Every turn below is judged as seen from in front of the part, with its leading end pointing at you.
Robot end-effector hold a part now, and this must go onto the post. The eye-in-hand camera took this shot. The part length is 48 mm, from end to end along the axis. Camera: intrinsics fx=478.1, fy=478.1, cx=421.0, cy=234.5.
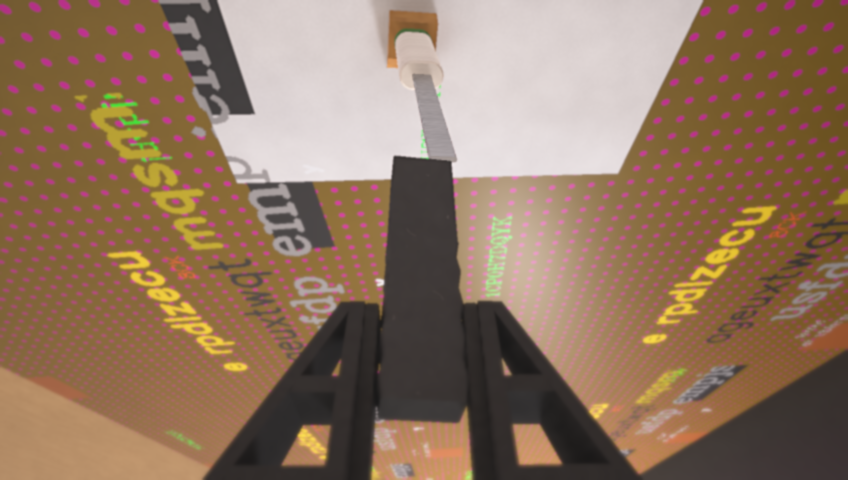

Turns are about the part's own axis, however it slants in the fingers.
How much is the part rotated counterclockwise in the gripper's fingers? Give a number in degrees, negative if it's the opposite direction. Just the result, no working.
7
